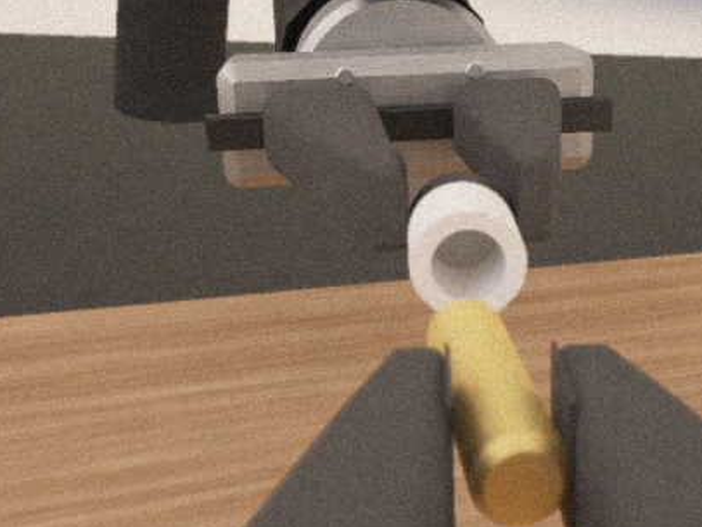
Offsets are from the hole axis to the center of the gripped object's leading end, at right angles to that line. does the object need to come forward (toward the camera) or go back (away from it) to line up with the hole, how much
forward, 0.9 mm

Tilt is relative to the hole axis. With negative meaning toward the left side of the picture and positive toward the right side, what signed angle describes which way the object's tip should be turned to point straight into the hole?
+5°

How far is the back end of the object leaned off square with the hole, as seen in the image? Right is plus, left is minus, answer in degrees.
5°

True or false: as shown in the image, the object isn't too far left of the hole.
False

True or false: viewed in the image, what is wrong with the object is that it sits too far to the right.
False
